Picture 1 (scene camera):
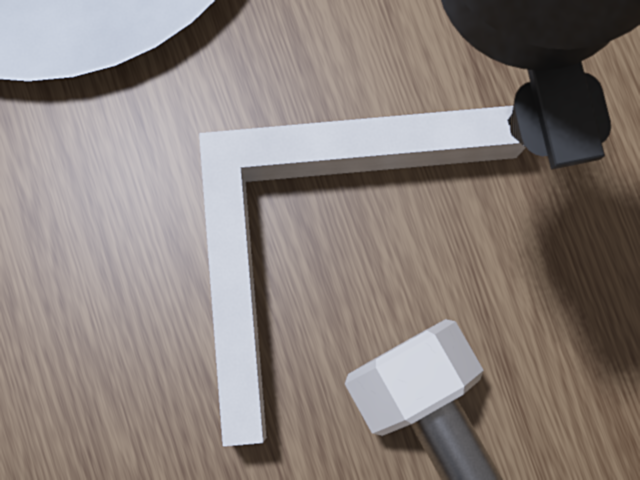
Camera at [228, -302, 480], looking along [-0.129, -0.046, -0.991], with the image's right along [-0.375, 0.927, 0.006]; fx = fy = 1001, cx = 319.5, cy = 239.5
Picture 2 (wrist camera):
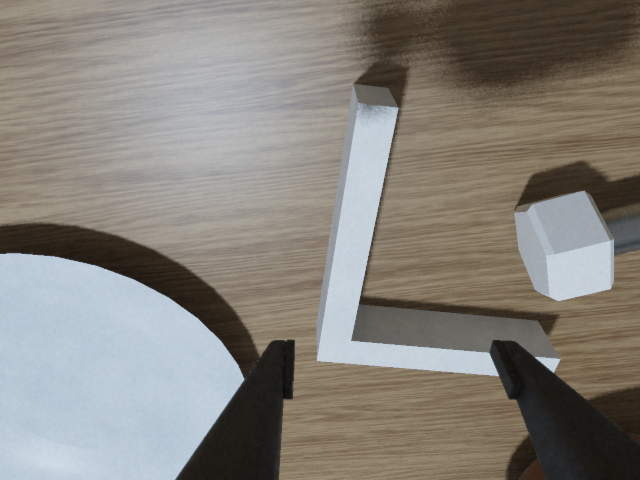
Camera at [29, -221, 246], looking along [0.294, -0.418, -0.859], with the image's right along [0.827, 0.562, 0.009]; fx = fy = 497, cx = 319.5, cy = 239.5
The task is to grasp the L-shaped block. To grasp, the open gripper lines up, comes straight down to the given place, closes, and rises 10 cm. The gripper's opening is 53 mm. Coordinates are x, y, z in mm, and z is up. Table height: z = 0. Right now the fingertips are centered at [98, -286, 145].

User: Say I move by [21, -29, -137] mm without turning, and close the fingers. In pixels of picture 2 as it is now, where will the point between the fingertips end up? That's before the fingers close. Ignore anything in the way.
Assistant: [355, 221]

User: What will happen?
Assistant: It's held firmly, and lifts cleanly.
